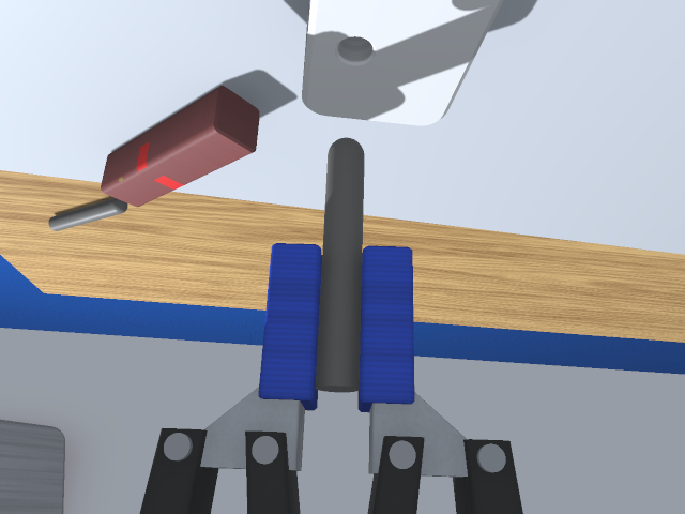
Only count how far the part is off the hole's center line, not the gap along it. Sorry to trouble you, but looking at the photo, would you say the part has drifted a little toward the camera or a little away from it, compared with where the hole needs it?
toward

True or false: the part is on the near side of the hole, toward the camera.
True

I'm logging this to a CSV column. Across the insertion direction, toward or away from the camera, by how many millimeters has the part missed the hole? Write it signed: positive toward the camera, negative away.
3

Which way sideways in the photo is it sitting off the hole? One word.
left

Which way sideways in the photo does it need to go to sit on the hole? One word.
right

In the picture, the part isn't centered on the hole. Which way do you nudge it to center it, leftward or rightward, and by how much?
Rightward, 1 mm
